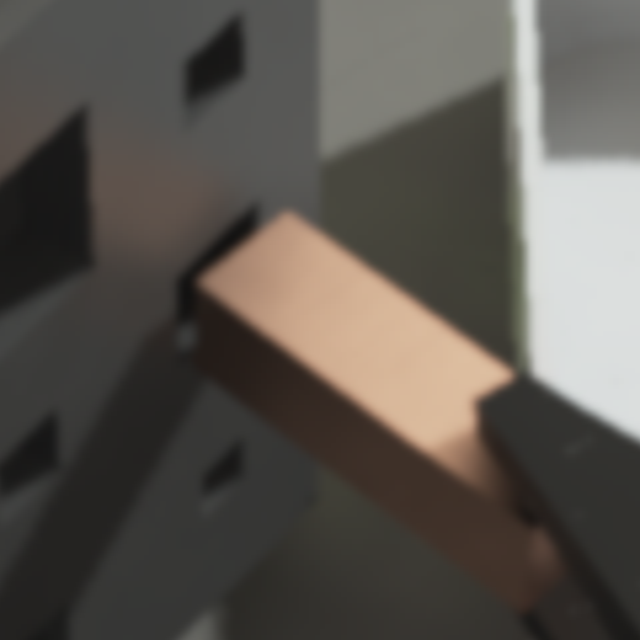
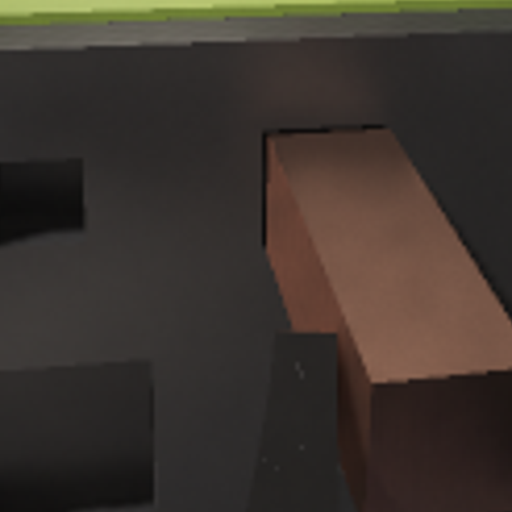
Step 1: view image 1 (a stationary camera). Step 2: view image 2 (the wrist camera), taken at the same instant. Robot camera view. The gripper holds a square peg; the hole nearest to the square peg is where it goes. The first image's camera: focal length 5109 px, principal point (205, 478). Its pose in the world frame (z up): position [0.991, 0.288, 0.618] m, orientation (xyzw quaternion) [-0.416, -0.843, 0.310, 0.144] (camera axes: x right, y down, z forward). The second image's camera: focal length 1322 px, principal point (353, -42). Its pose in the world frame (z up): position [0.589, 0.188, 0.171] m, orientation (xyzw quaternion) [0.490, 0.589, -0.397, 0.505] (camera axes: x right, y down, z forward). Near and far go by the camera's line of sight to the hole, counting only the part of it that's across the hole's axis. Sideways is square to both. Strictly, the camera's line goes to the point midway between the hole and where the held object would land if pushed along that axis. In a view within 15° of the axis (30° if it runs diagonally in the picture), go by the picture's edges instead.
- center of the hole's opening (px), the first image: (218, 283)
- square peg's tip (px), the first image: (239, 289)
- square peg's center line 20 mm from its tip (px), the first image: (358, 377)
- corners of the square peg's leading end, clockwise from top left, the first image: (197, 281), (287, 211), (280, 297), (191, 367)
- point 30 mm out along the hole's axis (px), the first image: (412, 392)
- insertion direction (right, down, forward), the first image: [-0.79, -0.46, 0.40]
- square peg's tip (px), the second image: (327, 188)
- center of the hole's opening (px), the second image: (323, 186)
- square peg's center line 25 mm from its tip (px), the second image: (373, 286)
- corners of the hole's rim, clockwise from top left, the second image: (261, 130), (384, 124), (383, 240), (262, 248)
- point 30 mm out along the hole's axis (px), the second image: (364, 283)
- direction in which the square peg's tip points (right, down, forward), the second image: [-0.23, -0.29, 0.93]
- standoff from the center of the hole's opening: 2.7 mm
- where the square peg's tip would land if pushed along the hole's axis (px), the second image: (324, 180)
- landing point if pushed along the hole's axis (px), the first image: (222, 279)
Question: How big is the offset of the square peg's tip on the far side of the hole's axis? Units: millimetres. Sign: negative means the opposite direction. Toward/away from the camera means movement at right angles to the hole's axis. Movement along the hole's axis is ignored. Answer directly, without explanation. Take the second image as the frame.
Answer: -0.7
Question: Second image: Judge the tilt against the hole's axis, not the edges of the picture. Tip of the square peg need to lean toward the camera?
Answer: No
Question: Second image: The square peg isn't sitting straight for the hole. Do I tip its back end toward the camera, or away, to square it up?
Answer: Toward
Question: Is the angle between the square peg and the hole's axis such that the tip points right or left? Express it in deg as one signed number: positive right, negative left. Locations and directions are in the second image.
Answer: -1
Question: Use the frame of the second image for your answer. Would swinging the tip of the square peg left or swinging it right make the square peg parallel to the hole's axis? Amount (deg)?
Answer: 1° right
